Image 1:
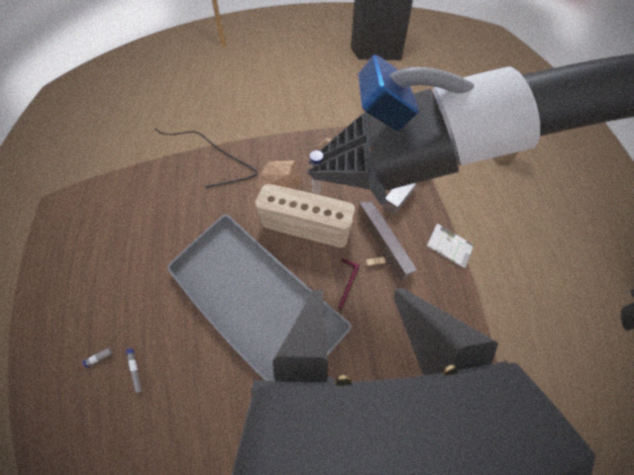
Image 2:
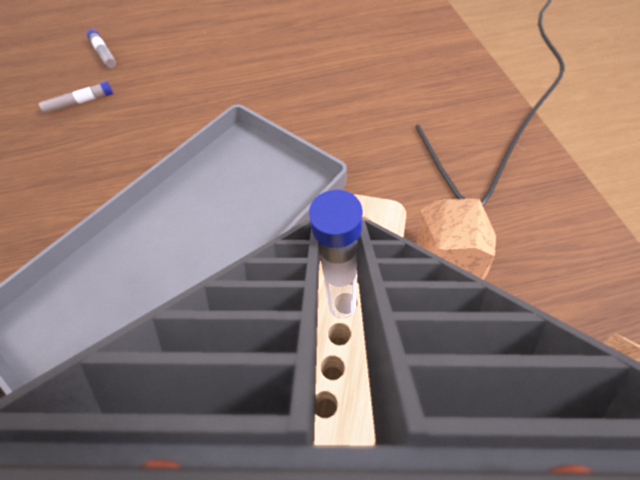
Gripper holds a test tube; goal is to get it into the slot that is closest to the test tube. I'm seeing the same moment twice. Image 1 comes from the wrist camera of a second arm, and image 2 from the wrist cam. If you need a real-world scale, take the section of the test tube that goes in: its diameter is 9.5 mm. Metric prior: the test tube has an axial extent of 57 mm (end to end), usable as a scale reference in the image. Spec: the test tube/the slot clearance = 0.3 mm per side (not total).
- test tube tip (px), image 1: (316, 190)
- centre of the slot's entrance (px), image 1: (316, 209)
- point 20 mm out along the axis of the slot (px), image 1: (316, 200)
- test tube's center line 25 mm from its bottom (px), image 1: (316, 176)
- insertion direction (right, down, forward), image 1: [0.00, 0.46, 0.89]
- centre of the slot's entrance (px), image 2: (339, 333)
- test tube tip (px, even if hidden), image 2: (342, 306)
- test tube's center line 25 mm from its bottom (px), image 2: (340, 275)
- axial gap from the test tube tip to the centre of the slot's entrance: 3.70 cm
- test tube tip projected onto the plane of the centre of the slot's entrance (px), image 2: (340, 335)
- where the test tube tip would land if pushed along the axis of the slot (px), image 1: (316, 209)
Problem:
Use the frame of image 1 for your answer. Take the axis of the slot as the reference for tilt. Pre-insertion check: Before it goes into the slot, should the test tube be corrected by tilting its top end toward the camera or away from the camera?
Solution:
Its top end should be tilted 2.3° away from the camera.
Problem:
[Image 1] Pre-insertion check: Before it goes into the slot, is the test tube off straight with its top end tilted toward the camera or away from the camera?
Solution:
Its top end is tilted 2.3° toward the camera.
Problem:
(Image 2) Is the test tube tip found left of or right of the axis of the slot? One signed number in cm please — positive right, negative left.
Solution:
+0.07
